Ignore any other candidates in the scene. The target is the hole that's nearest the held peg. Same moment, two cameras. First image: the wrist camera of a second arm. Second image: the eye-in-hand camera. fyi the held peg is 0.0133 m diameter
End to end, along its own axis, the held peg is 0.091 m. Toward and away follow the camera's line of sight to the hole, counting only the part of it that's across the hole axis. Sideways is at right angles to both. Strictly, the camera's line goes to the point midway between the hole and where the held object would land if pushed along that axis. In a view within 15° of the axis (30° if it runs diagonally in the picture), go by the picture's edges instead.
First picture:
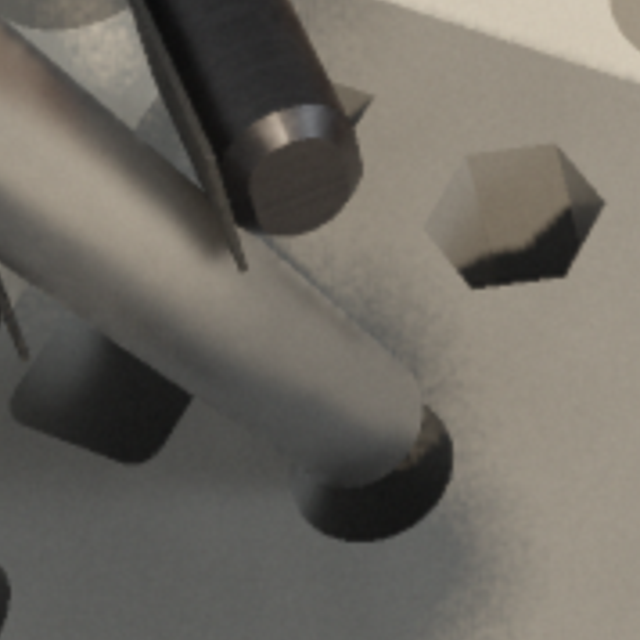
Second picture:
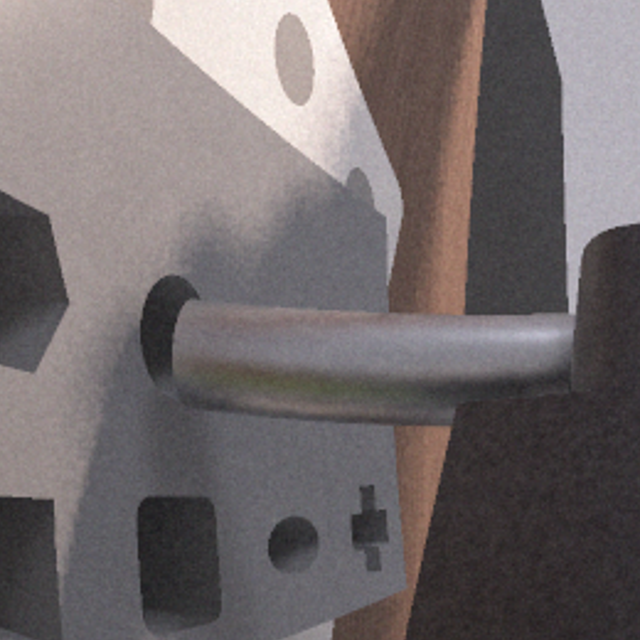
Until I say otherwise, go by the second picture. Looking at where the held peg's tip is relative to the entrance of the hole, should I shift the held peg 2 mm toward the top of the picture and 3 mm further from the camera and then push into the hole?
Not yet. Swing the held peg's rear end 4 degrees toward the top of the picture and 14 degrees nearer to the camera, pivoting on its tip. Then make that move, and push it straight in.

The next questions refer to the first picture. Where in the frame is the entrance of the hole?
[371, 466]

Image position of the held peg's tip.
[355, 417]

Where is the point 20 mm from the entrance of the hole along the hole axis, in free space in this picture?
[329, 362]

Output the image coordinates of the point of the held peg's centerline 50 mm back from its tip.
[135, 248]

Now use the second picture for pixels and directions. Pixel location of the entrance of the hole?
[177, 337]

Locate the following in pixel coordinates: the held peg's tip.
[191, 354]

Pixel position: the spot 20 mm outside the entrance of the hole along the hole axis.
[321, 339]

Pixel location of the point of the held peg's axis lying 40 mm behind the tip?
[531, 370]

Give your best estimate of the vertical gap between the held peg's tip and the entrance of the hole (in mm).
4 mm

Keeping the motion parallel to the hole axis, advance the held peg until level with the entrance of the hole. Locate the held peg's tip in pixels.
[165, 352]

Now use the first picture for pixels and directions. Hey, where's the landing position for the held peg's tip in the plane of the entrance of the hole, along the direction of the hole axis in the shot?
[362, 436]

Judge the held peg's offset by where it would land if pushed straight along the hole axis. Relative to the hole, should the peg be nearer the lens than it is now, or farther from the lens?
Nearer

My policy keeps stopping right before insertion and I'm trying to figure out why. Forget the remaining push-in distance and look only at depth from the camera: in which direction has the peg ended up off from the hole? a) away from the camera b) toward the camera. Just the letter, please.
a
